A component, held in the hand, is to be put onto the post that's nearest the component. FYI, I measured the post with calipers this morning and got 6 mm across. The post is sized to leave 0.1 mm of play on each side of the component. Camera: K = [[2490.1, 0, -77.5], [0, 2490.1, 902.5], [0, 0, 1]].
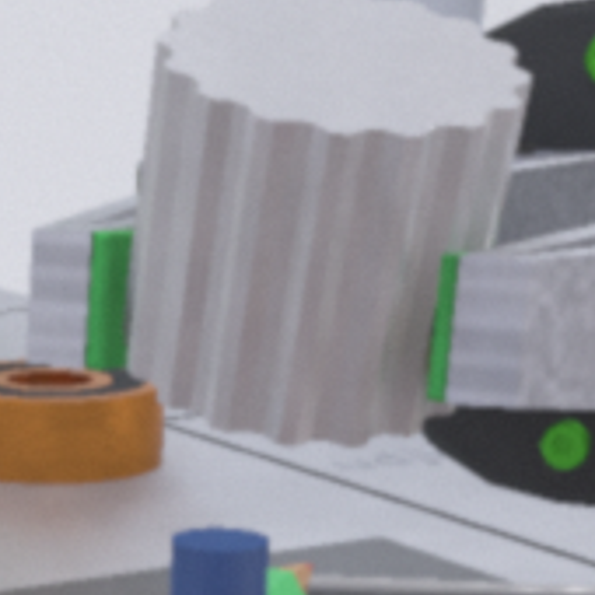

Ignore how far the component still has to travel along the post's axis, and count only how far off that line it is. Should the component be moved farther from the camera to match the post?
No
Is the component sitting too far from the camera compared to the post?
Yes
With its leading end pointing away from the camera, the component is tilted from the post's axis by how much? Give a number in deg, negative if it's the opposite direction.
18
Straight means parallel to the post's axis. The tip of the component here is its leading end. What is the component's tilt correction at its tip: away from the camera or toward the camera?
The tip needs 18° toward the camera.
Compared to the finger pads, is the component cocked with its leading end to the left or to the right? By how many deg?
Left, 13 degrees
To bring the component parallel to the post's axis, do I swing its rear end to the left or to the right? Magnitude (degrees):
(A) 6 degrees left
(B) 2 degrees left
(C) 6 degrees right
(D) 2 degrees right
A
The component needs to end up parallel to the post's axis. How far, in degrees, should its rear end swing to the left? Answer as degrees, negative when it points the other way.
6
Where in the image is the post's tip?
(220, 539)
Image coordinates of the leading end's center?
(291, 359)
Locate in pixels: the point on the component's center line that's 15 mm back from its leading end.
(330, 132)
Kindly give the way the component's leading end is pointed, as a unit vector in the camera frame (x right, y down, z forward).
[-0.06, 0.75, 0.65]
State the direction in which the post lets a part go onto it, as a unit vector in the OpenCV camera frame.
[0.00, 0.93, 0.38]
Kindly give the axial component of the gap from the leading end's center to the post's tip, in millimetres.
9.3 mm
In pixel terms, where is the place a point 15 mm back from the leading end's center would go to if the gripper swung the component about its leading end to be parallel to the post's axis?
(304, 111)
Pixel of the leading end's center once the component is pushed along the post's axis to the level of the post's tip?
(284, 504)
